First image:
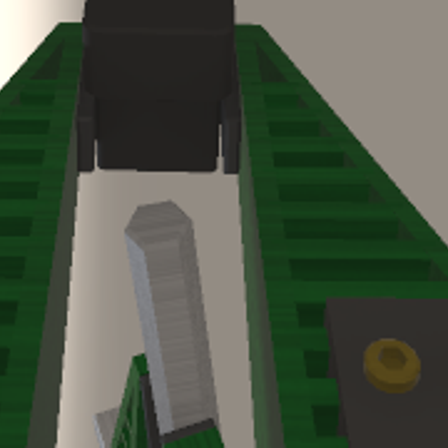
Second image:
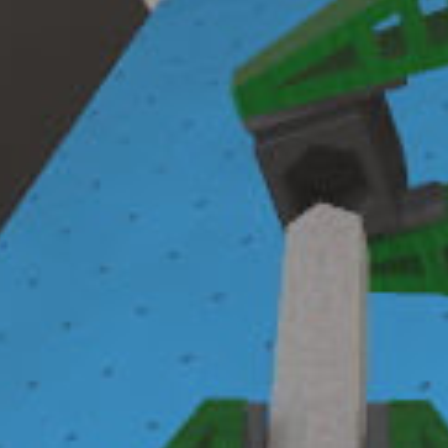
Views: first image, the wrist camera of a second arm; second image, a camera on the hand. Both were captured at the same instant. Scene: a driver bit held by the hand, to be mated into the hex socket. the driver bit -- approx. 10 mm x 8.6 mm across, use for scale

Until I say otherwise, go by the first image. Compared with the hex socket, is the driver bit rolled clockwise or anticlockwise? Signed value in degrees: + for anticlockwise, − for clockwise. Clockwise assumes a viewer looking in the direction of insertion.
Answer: -8

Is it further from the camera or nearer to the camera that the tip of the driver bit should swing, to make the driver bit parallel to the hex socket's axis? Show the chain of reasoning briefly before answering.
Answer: Tip at (157, 222)
30 mm back along its center line: (178, 357)
If it were straight, that would be at (156, 368)
The difference has a component of 9.5 px further from the camera
At about 5.34 px/mm, that's 9.5 / 5.34 = 1.8 mm
Its tail end leans asin(1.8 / 30) = 3° that way, so its tip points nearer to the camera
So: further

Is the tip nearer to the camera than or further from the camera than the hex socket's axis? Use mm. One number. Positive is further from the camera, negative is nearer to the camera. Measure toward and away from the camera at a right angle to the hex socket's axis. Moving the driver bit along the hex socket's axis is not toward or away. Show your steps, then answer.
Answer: The first image: tip at (157, 222), hex socket at (158, 137)
The second image: tip at (327, 236), hex socket at (327, 188)
Let g be the gap along the axis, d the offset away from the first image's camera, and s the offset to the right in the first image
s ≈ -0.1 mm
In the first image it looks 11.9 mm out along the axis: 0.76 g - 0.64 d = 11.9
In the second image it looks 0.0 mm across the axis (right is positive): -0.96 d + 0.3 s = 0.0
Solving: g = 15.6 mm, d = 0.0 mm
So: 0.0

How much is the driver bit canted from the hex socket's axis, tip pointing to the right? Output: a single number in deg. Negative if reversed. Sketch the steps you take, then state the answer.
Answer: Tip at (157, 222)
30 mm back along its center line: (178, 357)
If it were straight, that would be at (156, 368)
The difference has a component of 22.4 px to the right
At about 6.41 px/mm, that's 22.4 / 6.41 = 3.5 mm
Its tail end leans asin(3.5 / 30) = 7° that way, so its tip points to the left
So: -7
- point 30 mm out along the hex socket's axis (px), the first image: (157, 295)
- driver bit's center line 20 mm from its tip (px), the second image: (323, 333)
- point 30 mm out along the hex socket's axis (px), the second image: (327, 290)
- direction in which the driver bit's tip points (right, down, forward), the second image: [0.02, -0.48, 0.88]
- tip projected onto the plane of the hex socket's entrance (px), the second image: (327, 187)
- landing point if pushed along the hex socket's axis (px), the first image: (158, 137)
